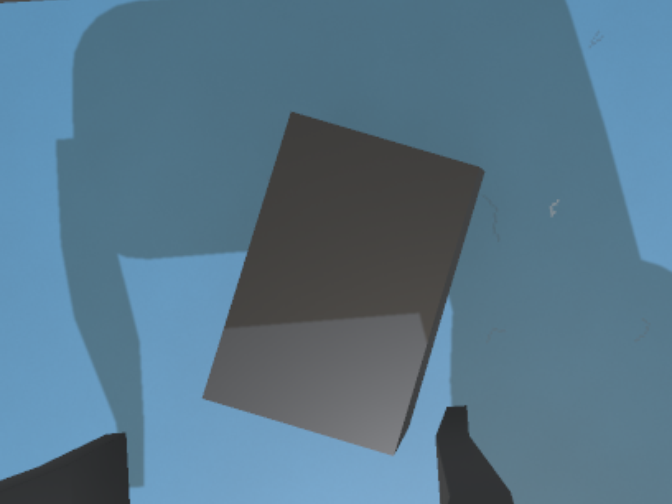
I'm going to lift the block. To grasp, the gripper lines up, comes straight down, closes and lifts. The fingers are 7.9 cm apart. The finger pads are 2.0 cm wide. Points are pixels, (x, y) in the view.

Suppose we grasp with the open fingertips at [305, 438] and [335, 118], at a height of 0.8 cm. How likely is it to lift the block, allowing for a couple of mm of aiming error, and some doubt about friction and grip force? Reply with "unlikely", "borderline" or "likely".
borderline
